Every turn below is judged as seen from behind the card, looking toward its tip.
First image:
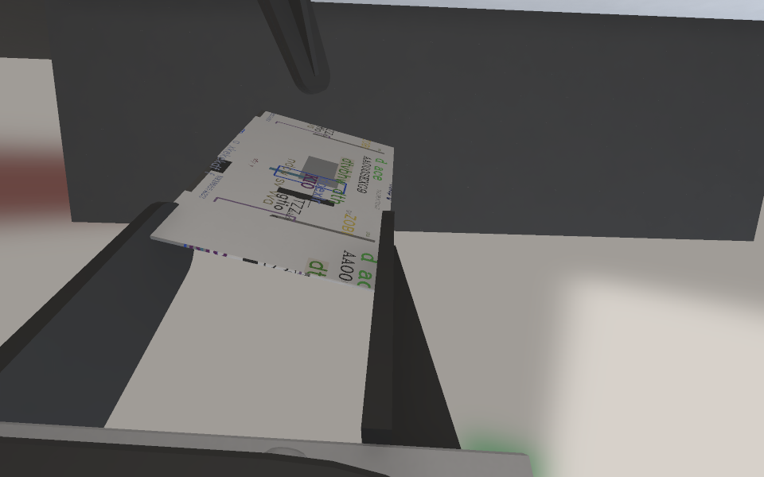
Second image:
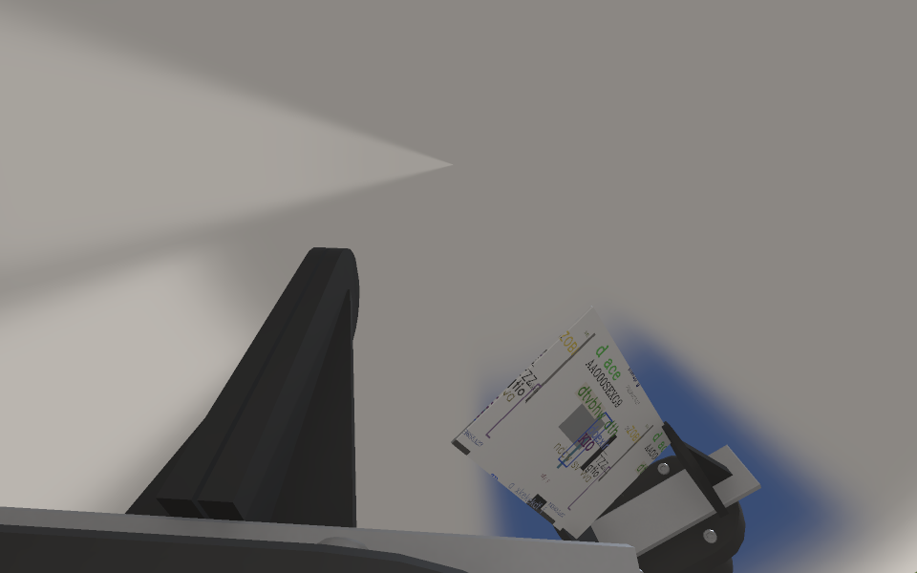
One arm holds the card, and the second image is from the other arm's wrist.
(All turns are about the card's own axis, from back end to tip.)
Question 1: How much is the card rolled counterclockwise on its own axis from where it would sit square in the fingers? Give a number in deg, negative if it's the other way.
-15

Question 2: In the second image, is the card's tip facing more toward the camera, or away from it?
toward
